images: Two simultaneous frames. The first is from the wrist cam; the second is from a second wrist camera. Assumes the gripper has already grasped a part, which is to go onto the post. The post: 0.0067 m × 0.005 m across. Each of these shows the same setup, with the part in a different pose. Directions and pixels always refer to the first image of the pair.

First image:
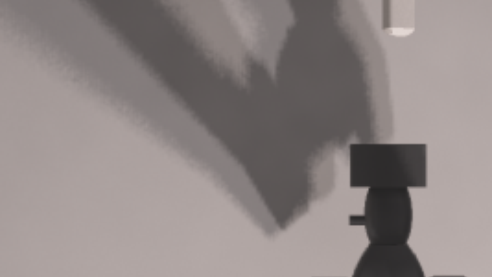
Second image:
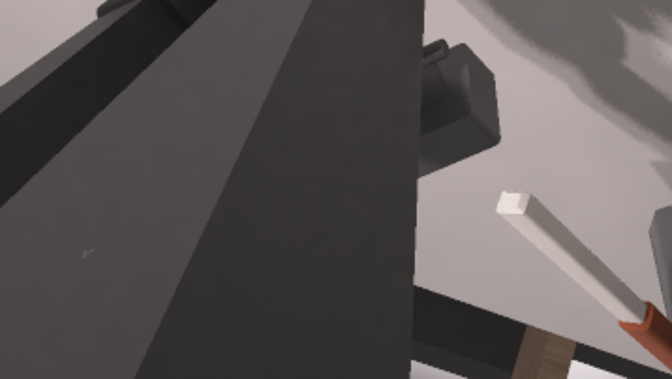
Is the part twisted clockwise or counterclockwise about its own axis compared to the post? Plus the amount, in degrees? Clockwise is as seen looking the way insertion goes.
counterclockwise, 26 deg
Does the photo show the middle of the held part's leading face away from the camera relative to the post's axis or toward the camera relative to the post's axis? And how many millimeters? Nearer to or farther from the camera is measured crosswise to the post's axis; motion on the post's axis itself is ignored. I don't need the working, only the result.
away, 0.6 mm
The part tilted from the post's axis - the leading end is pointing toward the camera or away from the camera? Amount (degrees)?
away, 1 deg

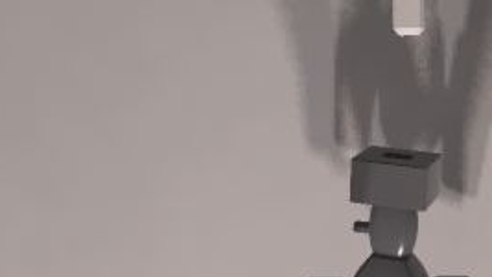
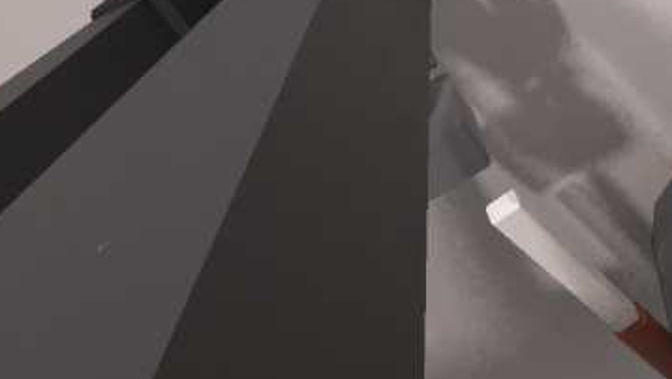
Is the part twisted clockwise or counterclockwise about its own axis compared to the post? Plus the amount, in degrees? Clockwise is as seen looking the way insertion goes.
0 deg
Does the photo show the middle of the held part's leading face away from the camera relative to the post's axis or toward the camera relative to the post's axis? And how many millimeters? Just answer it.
toward, 8.2 mm
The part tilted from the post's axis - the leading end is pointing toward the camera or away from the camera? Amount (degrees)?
toward, 11 deg

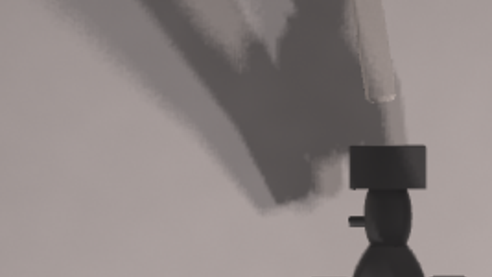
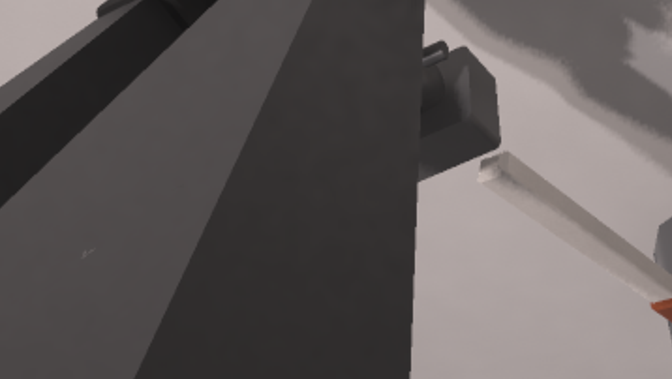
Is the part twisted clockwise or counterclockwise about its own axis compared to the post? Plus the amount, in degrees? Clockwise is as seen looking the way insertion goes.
counterclockwise, 10 deg
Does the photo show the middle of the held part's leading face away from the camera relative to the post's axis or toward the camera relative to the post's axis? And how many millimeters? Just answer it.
away, 1.4 mm
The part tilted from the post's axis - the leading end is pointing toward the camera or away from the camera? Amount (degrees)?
away, 3 deg
